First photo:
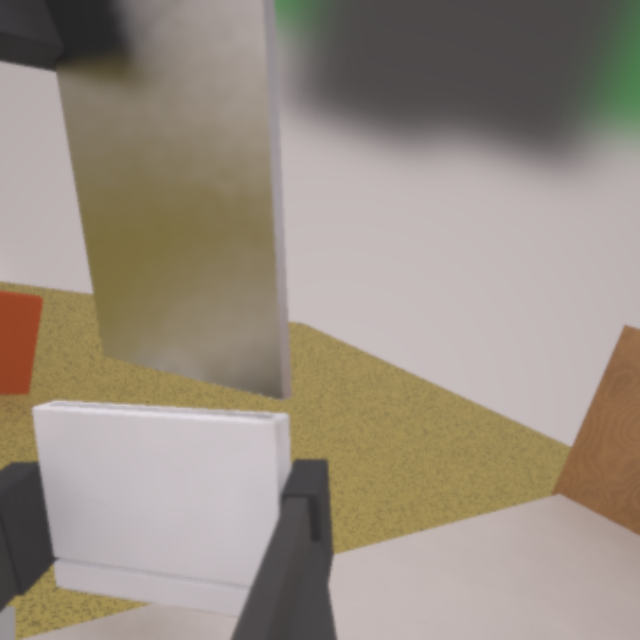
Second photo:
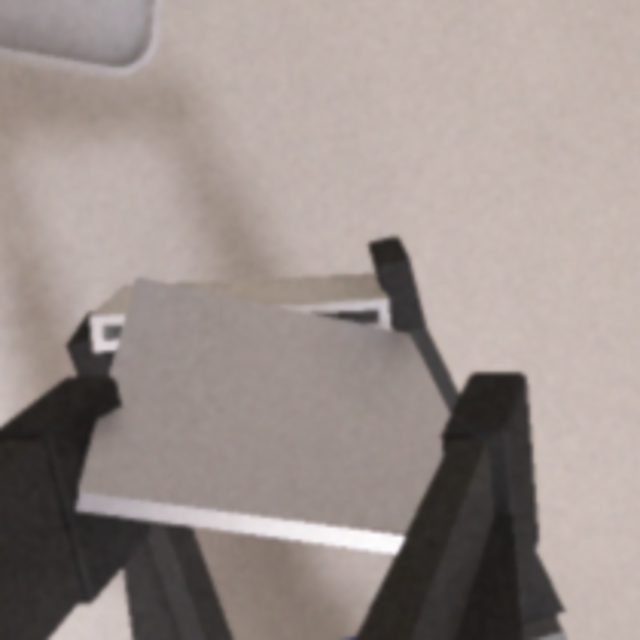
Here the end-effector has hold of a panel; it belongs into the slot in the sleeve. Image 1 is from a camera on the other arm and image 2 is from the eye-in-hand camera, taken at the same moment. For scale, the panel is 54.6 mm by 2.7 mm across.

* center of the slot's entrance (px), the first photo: [155, 410]
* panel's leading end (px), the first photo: [188, 375]
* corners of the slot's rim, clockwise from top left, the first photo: [46, 405], [56, 402], [275, 415], [269, 418]
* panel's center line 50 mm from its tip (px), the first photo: [159, 118]
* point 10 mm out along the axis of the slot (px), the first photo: [151, 364]
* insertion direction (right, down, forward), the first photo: [0.02, 0.97, 0.23]
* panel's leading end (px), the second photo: [277, 312]
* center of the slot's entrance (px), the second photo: [244, 324]
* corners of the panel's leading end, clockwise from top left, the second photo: [135, 276], [409, 333], [406, 345], [132, 289]
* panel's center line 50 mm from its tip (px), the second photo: [292, 409]
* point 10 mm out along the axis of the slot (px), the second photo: [242, 333]
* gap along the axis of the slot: 7 mm
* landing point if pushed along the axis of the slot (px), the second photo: [277, 307]
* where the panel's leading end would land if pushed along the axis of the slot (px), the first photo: [190, 408]
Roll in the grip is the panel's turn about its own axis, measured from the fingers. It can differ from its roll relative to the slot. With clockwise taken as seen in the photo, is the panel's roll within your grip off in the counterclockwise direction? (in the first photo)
No
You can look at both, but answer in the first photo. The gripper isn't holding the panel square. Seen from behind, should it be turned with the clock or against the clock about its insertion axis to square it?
It should be turned against the clock.
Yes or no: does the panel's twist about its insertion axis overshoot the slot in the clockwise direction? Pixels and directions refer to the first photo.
Yes
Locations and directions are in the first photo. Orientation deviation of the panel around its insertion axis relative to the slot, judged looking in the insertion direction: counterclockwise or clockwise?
clockwise
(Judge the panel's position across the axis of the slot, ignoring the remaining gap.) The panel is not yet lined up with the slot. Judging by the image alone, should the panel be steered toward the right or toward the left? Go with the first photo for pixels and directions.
Toward the left
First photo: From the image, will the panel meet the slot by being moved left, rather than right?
Yes
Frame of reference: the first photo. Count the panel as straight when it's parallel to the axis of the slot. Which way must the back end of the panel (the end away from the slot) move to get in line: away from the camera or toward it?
Away from the camera
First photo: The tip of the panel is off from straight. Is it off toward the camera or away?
away
